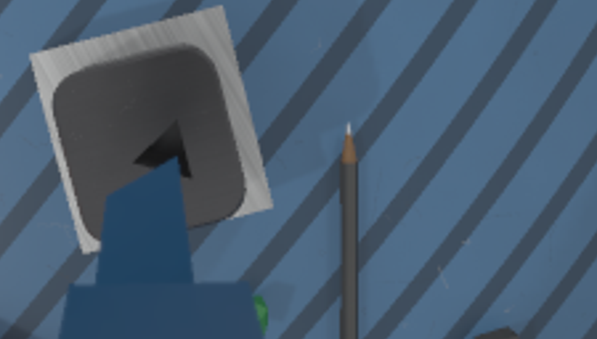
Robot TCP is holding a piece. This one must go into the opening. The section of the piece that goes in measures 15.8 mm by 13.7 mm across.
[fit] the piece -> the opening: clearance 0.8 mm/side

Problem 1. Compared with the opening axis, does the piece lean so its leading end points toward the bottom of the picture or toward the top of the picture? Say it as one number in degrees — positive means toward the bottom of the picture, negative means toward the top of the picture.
-8
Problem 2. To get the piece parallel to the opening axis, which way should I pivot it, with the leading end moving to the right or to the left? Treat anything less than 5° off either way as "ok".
ok
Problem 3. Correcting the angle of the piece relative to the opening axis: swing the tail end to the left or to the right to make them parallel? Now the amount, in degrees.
2° left
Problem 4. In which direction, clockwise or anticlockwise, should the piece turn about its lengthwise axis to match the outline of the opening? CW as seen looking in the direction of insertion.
Anticlockwise
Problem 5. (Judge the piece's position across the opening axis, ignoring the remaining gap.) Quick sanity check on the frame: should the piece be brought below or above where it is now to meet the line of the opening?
Below
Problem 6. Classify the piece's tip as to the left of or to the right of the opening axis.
Left
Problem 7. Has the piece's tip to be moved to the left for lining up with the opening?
No
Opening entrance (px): [167, 154]
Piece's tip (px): [153, 195]
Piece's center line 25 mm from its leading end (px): [155, 247]
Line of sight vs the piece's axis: 20°
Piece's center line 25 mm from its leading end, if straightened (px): [150, 227]
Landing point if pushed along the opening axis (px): [159, 135]
